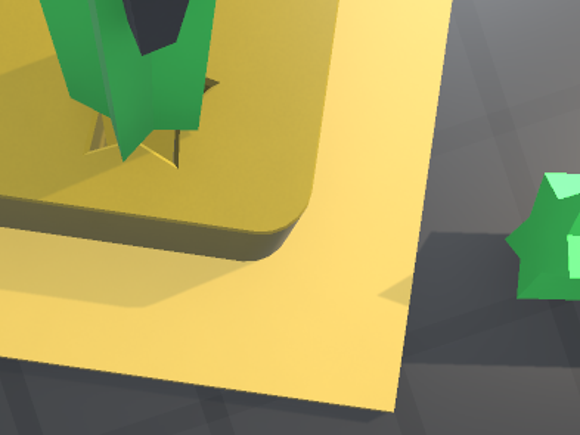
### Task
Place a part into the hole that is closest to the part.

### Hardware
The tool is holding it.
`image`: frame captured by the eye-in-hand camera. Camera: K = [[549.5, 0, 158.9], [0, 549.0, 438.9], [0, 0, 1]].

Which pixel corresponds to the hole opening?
[139, 96]

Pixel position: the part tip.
[139, 92]

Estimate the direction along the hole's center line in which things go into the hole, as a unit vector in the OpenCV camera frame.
[0.00, 0.00, 1.00]

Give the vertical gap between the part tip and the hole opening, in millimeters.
1

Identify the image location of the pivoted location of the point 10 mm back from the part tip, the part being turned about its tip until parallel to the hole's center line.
[137, 61]

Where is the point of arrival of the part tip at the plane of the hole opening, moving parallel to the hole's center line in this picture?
[139, 96]

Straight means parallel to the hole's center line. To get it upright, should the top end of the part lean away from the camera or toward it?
away

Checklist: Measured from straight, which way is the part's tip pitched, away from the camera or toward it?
The tip is pitched 5° away from the camera.

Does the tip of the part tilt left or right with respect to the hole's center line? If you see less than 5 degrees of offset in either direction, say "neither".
neither
